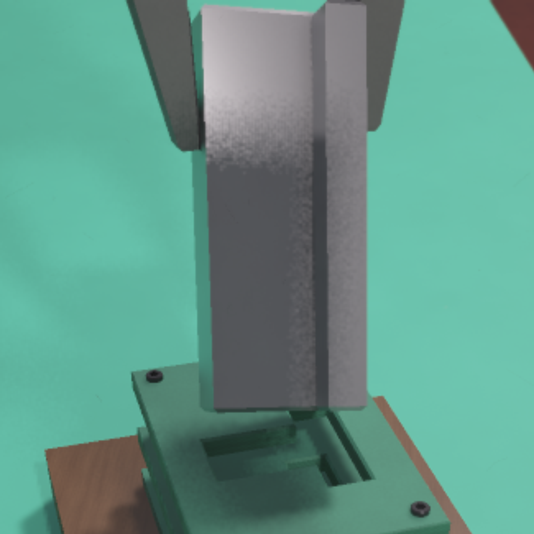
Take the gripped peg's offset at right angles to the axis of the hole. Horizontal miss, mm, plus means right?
-1.0 mm

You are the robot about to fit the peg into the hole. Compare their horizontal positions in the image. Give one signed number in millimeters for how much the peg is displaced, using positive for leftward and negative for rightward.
+1.0 mm

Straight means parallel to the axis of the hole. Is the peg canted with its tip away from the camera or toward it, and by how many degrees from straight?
Tip toward the camera, 31°
